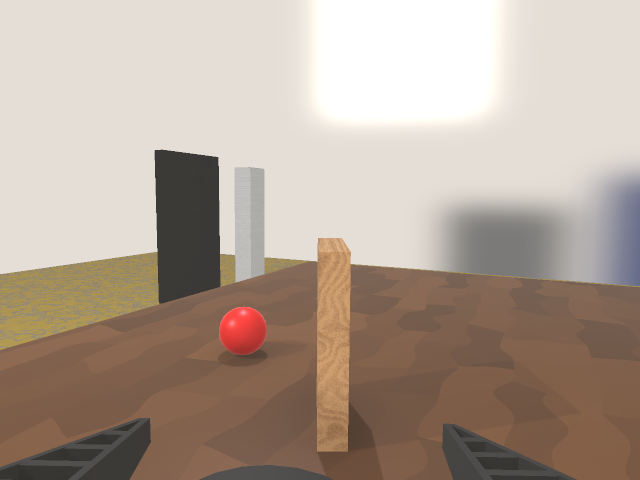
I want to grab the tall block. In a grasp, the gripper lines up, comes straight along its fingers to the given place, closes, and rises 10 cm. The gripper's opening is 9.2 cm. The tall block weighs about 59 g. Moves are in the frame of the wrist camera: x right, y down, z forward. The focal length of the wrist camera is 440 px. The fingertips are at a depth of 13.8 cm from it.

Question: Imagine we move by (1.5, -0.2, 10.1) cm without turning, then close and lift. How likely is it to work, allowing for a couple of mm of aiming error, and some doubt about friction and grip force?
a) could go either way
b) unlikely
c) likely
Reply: c

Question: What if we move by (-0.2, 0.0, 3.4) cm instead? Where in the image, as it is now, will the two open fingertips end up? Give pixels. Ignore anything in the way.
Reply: (177, 392) and (412, 397)

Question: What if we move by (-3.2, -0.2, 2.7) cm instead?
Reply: (94, 392) and (337, 396)

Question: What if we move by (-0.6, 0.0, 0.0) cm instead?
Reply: (132, 430) and (424, 435)

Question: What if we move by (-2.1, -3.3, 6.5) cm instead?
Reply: (158, 298) and (356, 301)
